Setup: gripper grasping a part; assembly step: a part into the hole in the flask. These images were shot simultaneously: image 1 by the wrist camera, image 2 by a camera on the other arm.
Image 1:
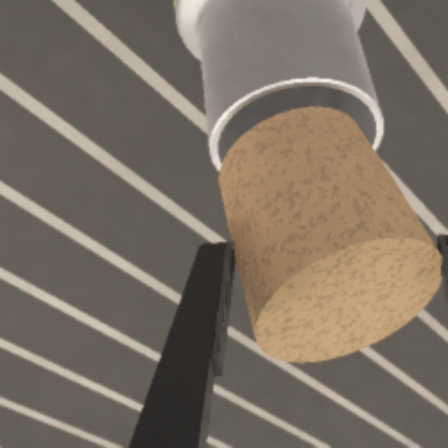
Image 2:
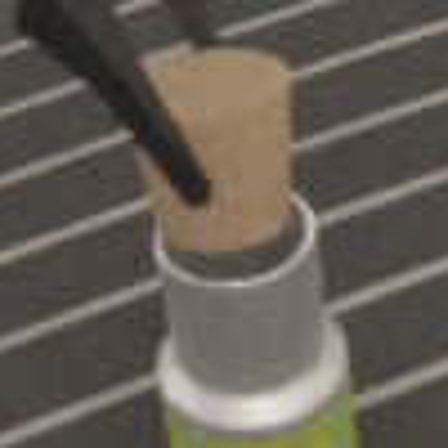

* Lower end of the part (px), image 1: (292, 161)
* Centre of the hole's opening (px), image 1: (298, 141)
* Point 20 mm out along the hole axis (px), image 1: (316, 236)
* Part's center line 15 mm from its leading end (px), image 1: (321, 230)
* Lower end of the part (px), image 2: (224, 216)
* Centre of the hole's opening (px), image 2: (234, 230)
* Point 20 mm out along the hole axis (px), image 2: (222, 150)
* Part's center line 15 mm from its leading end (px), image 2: (215, 148)
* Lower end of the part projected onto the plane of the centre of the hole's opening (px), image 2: (226, 236)
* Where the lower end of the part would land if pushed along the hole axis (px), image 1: (287, 138)

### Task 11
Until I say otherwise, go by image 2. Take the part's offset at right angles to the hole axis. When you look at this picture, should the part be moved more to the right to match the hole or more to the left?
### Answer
right

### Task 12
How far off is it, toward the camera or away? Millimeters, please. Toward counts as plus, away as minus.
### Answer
+1.6 mm

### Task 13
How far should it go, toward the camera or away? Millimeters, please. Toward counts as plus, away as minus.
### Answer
-1.6 mm

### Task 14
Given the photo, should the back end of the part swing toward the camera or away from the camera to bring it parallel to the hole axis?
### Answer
Toward

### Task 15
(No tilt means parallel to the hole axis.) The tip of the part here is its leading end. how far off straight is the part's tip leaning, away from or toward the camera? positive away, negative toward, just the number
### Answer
-10.0°

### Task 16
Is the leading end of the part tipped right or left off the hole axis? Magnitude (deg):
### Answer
1.2° left

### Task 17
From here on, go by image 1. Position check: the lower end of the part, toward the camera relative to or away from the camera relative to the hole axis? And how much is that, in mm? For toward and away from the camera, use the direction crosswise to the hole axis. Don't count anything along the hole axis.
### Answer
1.4 mm toward

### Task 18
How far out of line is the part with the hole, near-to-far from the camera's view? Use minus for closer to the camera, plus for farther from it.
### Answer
-1.4 mm

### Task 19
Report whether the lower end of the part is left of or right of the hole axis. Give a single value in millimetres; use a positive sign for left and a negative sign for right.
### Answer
1.7

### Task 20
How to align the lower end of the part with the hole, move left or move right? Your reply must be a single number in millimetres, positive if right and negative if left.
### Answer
1.7
